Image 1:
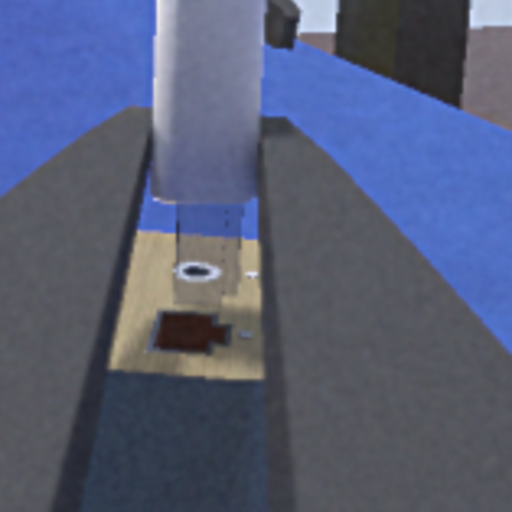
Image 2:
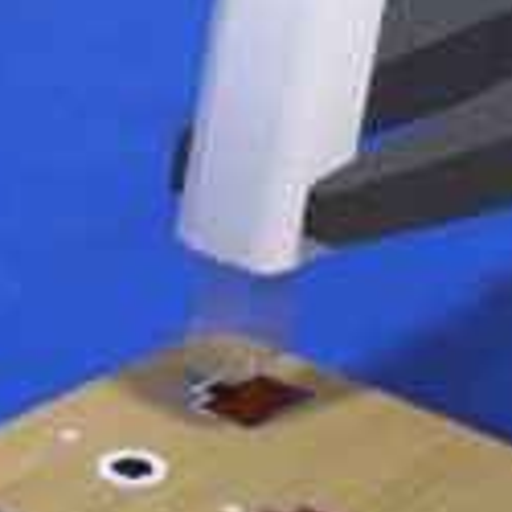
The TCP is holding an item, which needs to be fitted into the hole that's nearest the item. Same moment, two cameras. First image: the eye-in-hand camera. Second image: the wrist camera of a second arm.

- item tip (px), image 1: (198, 289)
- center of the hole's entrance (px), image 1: (183, 331)
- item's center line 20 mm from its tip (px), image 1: (205, 152)
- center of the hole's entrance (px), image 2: (254, 400)
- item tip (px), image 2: (236, 361)
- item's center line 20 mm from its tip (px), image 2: (265, 199)
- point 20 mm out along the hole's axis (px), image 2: (280, 239)
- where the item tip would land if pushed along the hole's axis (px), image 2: (230, 403)
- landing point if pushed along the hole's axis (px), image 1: (196, 324)
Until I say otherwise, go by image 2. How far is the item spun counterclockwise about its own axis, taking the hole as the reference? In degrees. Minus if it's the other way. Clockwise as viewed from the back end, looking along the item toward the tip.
3
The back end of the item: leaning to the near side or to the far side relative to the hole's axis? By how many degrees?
1° to the near side
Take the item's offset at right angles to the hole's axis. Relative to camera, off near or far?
Near
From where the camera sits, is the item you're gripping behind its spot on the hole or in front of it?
In front
